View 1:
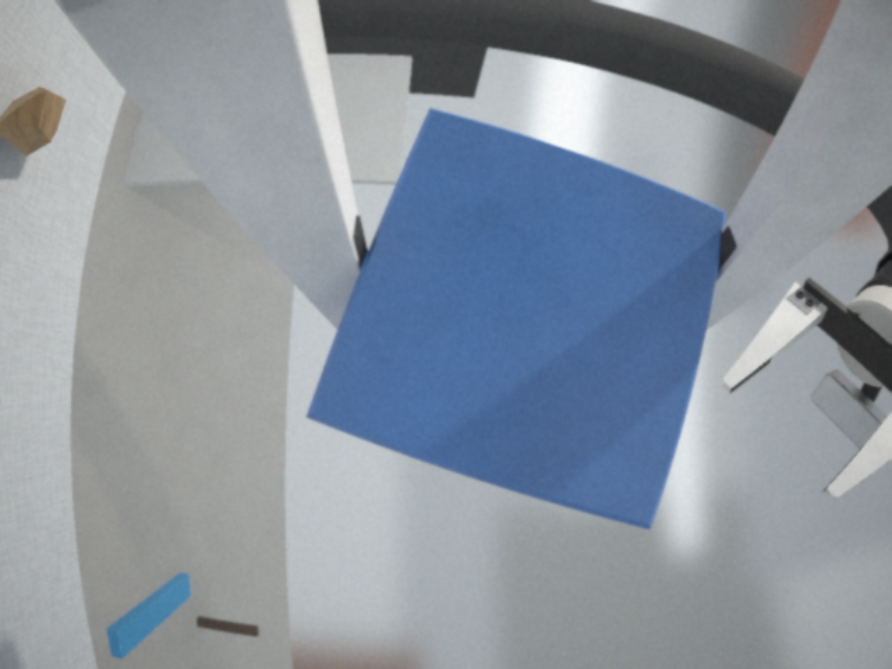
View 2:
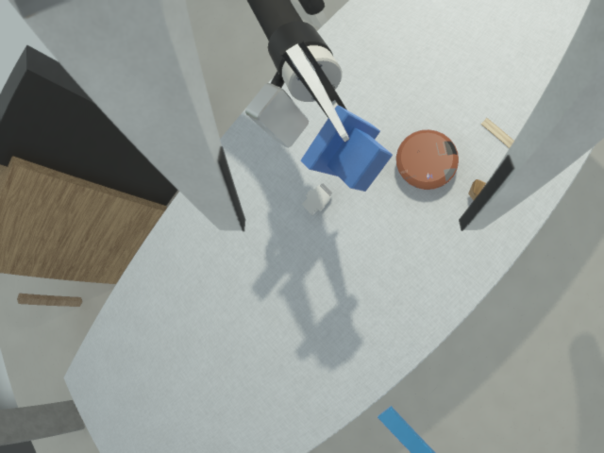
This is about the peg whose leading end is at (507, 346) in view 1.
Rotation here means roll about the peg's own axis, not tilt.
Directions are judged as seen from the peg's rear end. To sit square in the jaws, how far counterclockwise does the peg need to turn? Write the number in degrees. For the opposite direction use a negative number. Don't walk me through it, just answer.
19
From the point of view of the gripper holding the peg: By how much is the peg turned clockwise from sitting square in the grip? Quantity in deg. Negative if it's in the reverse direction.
19
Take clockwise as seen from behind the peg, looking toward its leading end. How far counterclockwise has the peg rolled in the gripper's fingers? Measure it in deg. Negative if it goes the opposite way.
-19
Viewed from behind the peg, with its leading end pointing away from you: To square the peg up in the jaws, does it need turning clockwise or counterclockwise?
counterclockwise
